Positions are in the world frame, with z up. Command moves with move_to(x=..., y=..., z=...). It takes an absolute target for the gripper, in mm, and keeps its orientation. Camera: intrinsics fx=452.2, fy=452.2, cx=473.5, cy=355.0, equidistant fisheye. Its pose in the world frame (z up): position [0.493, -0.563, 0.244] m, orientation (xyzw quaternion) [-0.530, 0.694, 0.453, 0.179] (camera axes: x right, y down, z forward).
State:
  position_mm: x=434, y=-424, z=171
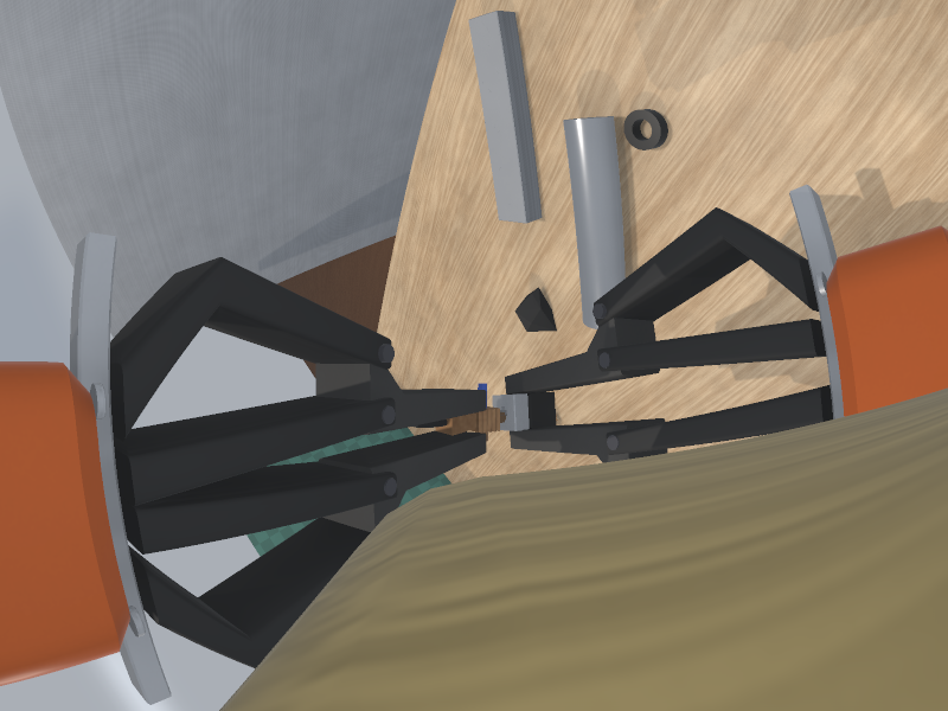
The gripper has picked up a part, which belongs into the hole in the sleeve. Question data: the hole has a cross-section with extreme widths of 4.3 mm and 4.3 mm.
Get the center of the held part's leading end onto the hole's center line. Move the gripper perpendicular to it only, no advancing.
move_to(x=436, y=-424, z=170)
